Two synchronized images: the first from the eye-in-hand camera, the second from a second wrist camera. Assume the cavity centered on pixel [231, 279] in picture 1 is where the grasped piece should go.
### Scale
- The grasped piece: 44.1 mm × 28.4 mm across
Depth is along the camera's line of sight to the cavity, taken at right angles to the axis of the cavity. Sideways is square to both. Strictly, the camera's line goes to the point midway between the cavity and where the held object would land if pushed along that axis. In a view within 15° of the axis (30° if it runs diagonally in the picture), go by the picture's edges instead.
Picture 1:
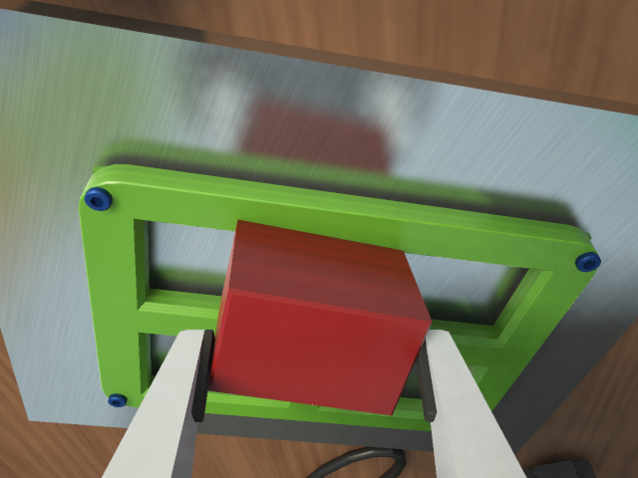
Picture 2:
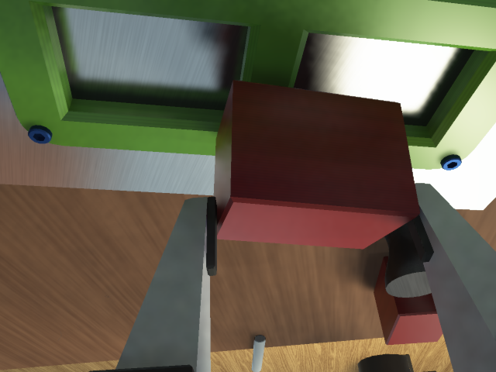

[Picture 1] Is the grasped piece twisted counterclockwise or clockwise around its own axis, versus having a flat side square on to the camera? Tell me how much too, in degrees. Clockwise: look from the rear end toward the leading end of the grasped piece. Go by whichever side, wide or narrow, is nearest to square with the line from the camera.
18.4° clockwise

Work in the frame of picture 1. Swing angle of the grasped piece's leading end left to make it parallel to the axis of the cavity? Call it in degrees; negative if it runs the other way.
-1.5

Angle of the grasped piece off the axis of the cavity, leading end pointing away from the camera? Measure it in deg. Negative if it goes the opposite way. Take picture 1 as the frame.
13.8

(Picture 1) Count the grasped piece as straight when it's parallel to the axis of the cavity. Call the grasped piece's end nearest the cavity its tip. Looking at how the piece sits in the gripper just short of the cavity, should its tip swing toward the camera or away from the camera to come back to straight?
Its tip should swing 13.8° toward the camera.

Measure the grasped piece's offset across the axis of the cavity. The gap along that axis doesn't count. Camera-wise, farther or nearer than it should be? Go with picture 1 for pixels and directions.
Nearer

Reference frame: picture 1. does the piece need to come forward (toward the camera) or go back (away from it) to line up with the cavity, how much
back, 6 mm

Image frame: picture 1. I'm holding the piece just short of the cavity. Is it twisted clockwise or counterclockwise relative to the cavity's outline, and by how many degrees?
Clockwise, 4.0 degrees.

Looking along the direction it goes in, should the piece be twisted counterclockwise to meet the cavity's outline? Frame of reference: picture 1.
Yes.

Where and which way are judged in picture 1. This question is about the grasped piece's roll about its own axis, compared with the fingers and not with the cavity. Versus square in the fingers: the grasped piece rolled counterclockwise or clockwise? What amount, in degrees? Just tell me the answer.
13.9° clockwise
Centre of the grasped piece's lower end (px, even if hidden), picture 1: (309, 279)
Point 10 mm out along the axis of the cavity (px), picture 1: (227, 306)
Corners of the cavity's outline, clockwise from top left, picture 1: (141, 225), (326, 248), (305, 324), (144, 307)
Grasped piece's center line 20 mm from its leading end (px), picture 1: (313, 325)
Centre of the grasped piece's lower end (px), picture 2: (301, 119)
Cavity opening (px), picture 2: (379, 96)
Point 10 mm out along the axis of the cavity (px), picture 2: (387, 121)
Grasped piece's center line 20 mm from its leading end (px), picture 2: (305, 184)
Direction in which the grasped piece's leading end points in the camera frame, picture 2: [0.01, -0.90, 0.43]
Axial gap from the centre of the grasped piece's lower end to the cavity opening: 0.004 m
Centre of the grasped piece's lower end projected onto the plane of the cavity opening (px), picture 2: (300, 110)
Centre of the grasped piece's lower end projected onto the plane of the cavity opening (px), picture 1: (309, 269)

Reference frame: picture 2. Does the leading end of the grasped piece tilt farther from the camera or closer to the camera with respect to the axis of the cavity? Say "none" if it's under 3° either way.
Closer

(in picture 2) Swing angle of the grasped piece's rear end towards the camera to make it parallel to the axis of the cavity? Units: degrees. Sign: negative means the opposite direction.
12.2

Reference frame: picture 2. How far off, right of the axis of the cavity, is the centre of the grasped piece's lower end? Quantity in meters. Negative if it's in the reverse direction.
-0.022

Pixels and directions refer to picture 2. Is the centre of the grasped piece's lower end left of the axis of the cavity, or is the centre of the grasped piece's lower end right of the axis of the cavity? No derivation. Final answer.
Left
